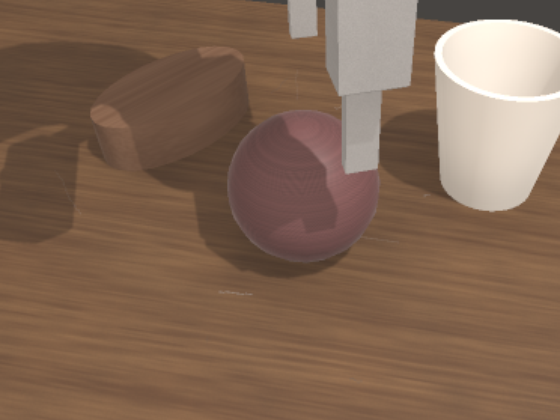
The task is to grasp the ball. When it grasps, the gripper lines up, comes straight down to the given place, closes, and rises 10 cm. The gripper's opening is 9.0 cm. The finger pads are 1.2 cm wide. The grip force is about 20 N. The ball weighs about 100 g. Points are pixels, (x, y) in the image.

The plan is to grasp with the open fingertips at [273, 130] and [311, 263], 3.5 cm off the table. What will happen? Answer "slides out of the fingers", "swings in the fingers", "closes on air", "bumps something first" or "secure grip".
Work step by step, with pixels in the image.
Way in: clear.
The fingers overlap it by 3.4 cm from their tips.
Width at the pads: 6.8 cm
Once gripped, the pads press on it head-on.
Weight: about 100 g
Center of mass: [304, 186], 0.7 cm horizontally from the middle of where it's gripped
The pads can hold that.
Answer: secure grip
